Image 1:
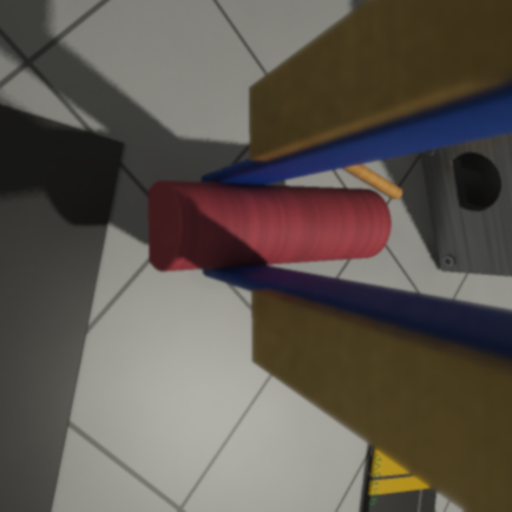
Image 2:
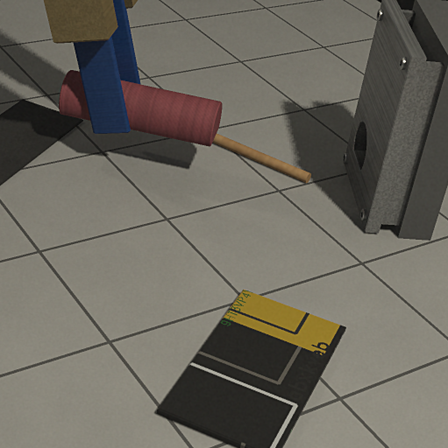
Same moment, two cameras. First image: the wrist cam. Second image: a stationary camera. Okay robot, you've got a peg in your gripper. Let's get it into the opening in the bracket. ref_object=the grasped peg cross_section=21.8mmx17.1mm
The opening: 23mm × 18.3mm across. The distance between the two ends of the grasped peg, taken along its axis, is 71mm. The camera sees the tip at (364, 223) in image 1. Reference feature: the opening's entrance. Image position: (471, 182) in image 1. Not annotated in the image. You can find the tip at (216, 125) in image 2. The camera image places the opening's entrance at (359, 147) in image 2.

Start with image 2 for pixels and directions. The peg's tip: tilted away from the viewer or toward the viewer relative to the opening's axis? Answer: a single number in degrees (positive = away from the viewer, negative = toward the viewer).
-13
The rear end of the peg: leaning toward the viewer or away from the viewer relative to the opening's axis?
Away
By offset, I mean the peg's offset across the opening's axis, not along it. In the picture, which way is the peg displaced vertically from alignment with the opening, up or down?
Up
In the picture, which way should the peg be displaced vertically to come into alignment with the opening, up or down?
Down
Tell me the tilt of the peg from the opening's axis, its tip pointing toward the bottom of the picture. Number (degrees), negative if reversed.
8
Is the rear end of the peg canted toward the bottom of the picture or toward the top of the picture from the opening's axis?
Up
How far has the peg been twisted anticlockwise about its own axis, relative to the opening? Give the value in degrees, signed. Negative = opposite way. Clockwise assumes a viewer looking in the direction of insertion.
0
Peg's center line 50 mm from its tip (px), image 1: (231, 225)
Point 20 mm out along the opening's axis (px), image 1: (440, 194)
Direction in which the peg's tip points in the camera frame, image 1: [0.83, -0.01, 0.56]
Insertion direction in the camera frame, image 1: [0.80, -0.28, 0.53]
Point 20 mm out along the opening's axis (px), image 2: (316, 144)
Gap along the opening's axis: 66.1 mm
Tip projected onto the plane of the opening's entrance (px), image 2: (360, 137)
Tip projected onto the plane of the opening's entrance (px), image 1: (480, 176)
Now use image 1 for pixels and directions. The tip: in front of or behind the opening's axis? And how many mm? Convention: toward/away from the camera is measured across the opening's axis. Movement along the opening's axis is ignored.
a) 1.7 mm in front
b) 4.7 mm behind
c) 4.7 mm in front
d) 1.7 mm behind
c
